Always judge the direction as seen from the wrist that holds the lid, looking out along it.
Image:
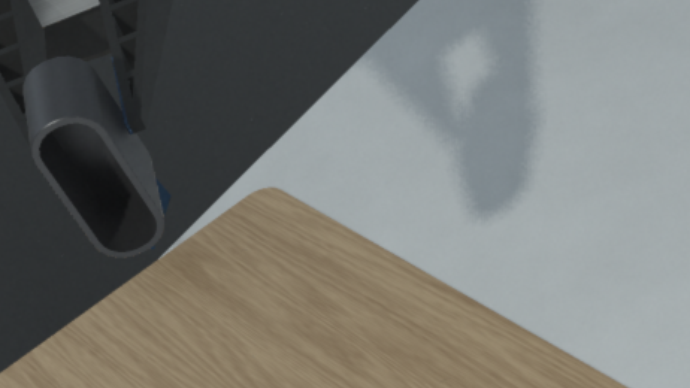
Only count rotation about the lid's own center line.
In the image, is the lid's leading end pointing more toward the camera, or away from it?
Toward
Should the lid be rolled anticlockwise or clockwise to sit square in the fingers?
Anticlockwise
